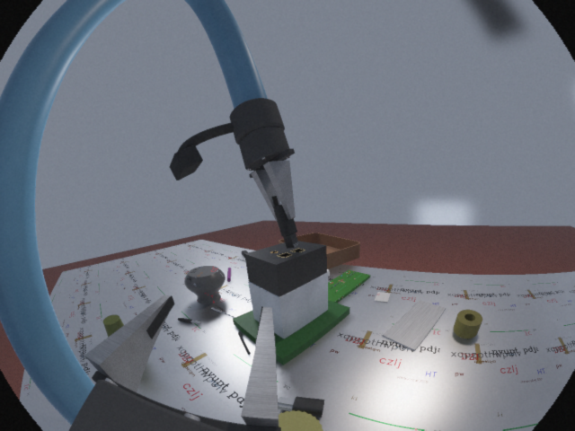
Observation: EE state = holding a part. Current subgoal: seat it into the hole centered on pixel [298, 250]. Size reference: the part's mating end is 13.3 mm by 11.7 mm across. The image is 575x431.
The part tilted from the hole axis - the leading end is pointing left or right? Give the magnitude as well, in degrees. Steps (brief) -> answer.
Leading end at [293, 246]
50 mm back along its center line: [281, 208]
If it were straight, that would be at [290, 206]
The difference has a component of 9.0 px left
At about 0.82 px/mm, that's 9.0 / 0.82 = 11.0 mm
Its top leans asin(11.0 / 50) = 13° that way, so its leading end points right
So: 13° right
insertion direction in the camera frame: [0.08, 0.99, 0.11]
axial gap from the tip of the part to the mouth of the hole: 7.4 mm
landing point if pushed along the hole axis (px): [293, 252]
